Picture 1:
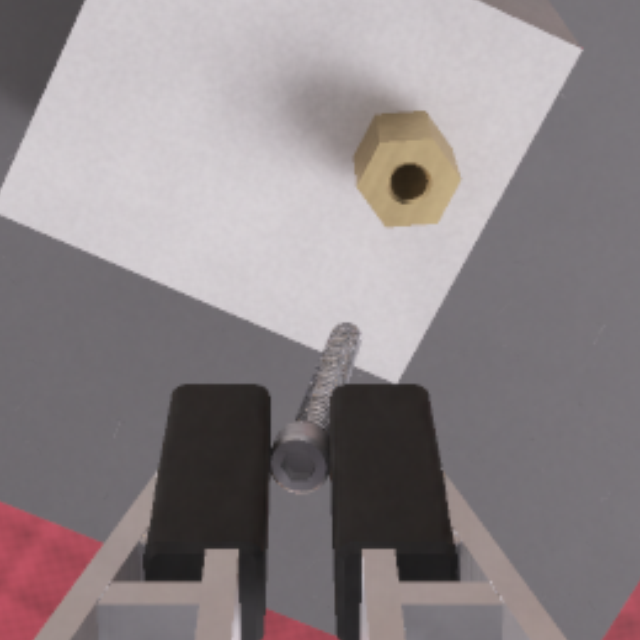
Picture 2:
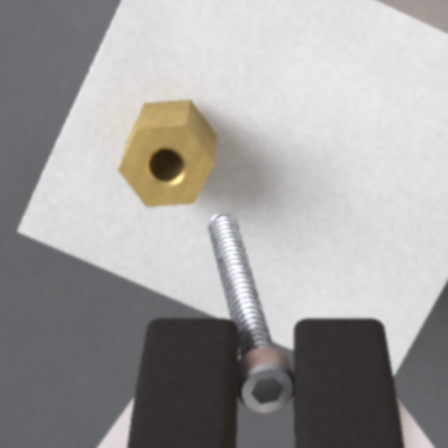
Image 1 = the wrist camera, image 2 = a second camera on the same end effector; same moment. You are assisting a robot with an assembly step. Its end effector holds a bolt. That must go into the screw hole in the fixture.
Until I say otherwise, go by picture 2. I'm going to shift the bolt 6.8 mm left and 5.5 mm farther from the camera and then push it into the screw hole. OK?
Not yet. Tilt the bolt's back end 11 degrees left and 5 degrees closer to the camera, pivoting on its leading end. Then make that move, and guide it straight in.

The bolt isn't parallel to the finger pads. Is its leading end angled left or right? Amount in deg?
Left, 10 degrees
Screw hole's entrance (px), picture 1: [409, 183]
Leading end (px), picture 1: [346, 336]
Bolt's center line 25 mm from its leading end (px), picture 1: [298, 464]
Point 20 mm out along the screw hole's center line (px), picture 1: [425, 264]
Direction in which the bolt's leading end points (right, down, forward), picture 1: [0.17, -0.16, 0.97]
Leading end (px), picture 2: [222, 224]
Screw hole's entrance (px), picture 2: [165, 166]
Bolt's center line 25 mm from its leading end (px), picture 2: [267, 389]
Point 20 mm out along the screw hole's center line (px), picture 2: [151, 241]
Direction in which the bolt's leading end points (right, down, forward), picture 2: [-0.17, -0.35, 0.92]
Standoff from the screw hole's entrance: 25.6 mm
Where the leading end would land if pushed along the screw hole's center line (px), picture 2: [229, 131]
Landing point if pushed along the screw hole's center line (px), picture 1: [339, 221]
